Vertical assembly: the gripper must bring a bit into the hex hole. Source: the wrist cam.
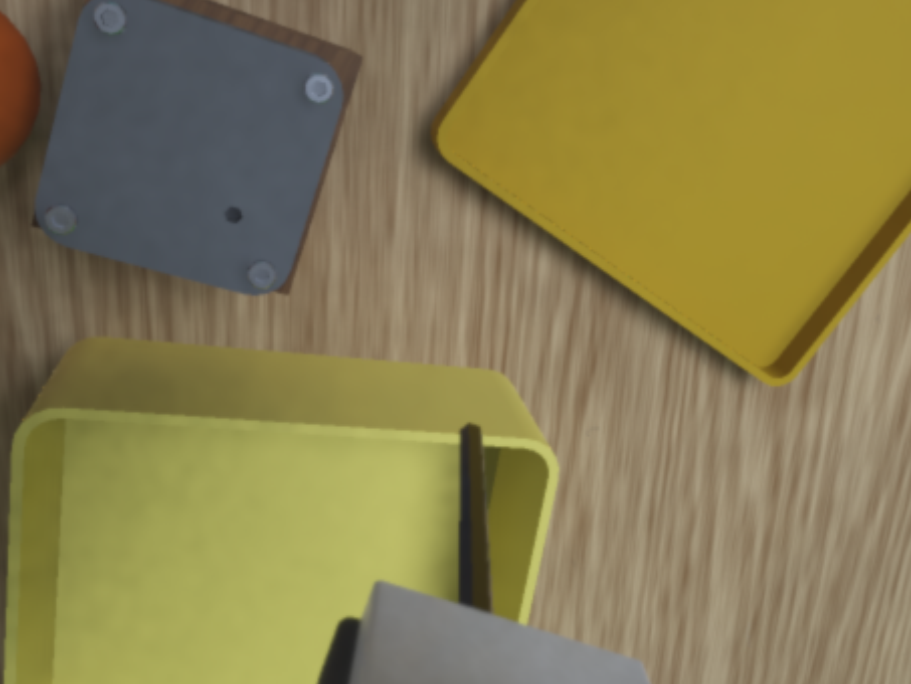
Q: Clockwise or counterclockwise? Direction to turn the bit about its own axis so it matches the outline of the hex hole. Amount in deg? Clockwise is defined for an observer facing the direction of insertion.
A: Hard to tell from this view: probably between 6.0° clockwise and 23.0° counterclockwise. I'd look again from closer, or from another side.
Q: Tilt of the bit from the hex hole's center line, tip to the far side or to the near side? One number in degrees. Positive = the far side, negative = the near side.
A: 5.3
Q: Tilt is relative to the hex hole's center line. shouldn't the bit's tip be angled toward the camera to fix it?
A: yes
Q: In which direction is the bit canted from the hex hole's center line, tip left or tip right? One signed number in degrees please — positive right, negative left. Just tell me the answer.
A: 10.2
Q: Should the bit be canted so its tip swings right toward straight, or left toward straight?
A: Left
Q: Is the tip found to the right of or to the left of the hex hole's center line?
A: right
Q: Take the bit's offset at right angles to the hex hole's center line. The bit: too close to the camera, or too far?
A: Too far
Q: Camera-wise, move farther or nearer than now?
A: Nearer
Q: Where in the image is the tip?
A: x=471, y=433
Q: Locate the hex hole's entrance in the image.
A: x=233, y=215
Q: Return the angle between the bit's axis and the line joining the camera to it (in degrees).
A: 22.8°
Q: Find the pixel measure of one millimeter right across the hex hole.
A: 5.0
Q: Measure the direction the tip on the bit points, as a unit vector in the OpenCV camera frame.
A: [0.00, -0.23, 0.97]
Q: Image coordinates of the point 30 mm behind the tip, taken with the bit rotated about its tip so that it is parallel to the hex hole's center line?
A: x=524, y=557
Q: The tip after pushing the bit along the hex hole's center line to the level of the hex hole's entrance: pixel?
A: x=405, y=282
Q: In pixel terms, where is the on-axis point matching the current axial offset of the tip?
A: x=203, y=340
